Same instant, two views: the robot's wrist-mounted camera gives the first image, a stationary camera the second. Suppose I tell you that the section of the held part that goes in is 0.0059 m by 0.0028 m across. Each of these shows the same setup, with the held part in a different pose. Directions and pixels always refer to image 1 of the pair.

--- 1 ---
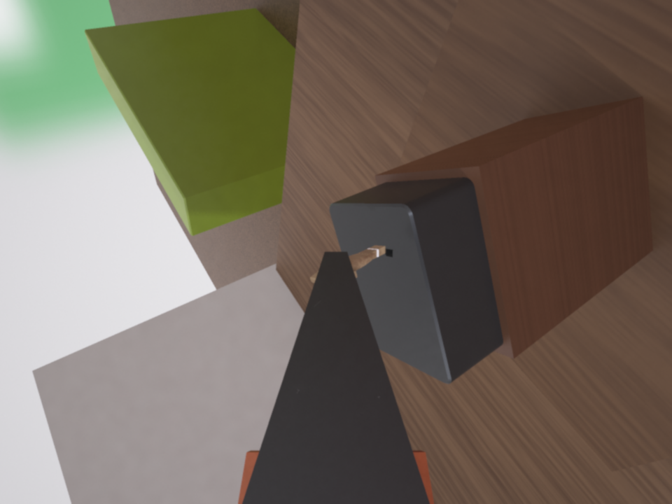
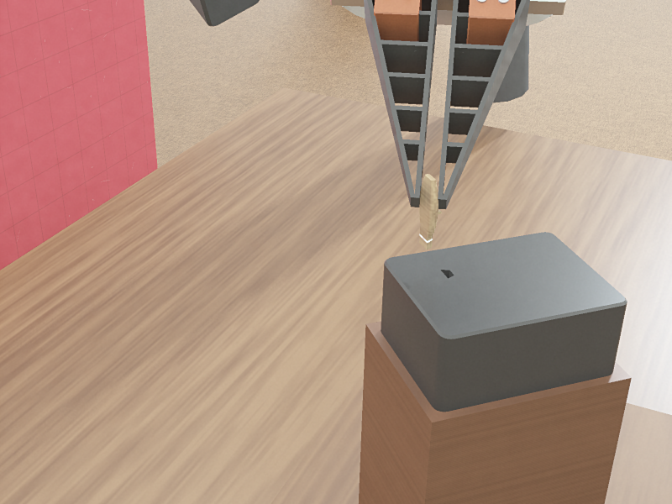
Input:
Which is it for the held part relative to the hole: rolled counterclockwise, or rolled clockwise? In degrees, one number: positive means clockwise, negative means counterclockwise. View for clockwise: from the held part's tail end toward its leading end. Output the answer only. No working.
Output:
-3

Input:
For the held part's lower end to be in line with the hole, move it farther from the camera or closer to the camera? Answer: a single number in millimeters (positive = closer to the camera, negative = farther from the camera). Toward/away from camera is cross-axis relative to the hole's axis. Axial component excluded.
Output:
-9.7

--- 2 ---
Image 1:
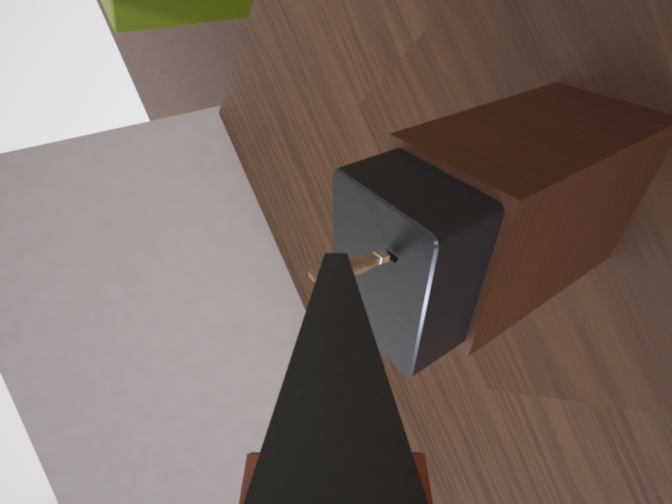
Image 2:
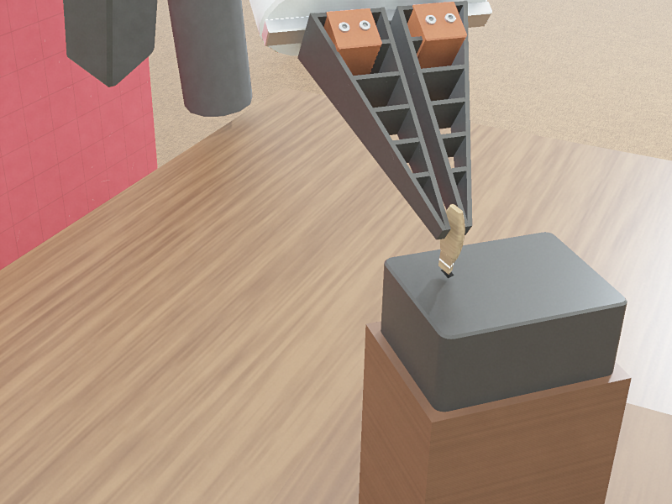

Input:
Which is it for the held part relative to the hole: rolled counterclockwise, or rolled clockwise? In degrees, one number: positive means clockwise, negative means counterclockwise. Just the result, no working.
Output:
-17

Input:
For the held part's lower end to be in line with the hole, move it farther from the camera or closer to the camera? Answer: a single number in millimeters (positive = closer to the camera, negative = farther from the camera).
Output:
-0.5

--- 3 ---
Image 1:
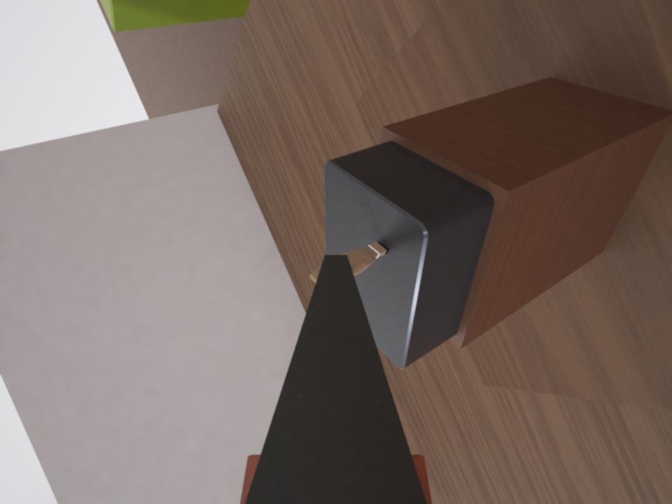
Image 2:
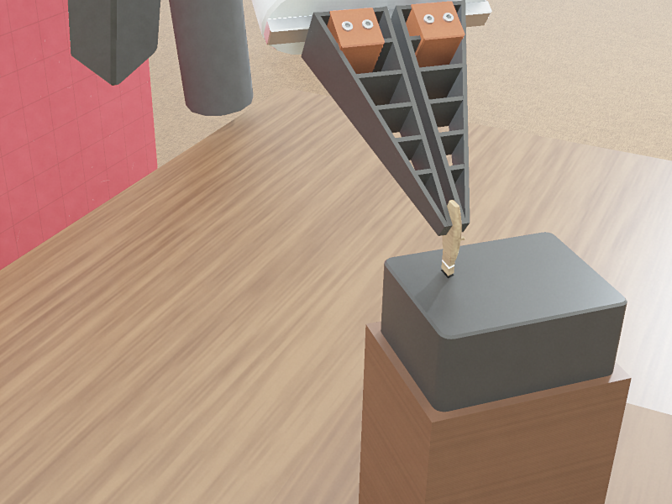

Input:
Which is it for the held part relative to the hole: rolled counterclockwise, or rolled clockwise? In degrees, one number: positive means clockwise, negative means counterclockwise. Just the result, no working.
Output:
0

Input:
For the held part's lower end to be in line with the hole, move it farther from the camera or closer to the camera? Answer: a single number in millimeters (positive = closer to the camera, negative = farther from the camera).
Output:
0.0
